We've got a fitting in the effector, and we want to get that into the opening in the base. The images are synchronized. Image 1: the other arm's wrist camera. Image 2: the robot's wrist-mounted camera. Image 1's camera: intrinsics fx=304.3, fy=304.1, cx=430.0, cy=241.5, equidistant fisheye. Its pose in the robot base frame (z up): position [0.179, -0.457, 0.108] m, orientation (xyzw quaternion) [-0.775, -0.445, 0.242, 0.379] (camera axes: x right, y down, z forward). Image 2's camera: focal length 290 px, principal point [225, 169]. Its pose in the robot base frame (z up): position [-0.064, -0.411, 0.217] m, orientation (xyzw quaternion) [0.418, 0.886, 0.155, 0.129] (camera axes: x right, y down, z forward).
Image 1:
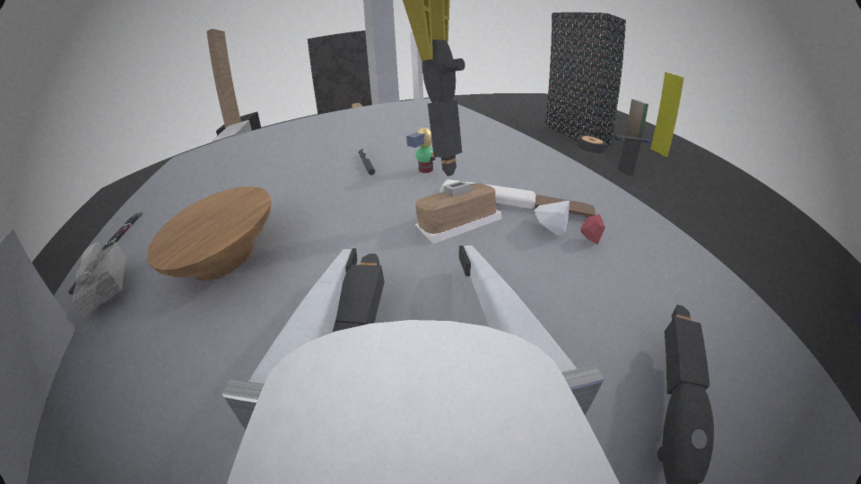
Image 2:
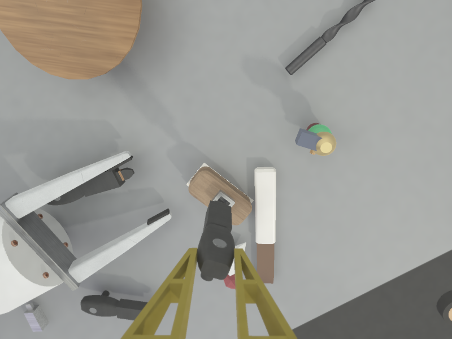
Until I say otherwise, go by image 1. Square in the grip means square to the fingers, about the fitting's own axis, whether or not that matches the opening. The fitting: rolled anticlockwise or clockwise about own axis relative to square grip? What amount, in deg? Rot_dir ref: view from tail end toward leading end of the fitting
17.7° clockwise

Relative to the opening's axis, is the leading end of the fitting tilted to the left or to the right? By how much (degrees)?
1.3° left

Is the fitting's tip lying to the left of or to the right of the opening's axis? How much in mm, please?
3.6 mm left

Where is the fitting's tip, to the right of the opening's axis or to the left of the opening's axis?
Left

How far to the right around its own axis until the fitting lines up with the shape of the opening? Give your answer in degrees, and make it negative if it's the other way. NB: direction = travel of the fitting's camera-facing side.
-20.4

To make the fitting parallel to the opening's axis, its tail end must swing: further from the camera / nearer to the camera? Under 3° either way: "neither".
neither

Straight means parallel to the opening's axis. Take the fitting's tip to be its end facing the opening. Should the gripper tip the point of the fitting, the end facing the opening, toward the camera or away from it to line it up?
Toward the camera
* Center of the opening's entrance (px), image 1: [457, 184]
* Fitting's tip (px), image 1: [450, 175]
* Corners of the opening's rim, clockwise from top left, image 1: [448, 185], [460, 182], [465, 183], [453, 187]
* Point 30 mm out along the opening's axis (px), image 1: [451, 138]
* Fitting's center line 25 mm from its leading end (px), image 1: [446, 135]
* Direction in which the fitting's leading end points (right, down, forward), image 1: [0.11, 0.87, 0.48]
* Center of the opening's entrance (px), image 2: [223, 202]
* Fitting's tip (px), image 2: [218, 202]
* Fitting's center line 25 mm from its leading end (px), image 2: [218, 217]
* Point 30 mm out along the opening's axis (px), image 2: [224, 218]
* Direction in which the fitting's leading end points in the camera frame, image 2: [0.00, -0.27, 0.96]
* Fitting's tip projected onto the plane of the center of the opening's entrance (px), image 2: [218, 199]
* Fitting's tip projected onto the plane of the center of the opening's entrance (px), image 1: [451, 186]

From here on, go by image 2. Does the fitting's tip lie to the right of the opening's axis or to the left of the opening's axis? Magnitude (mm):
3.3 mm left
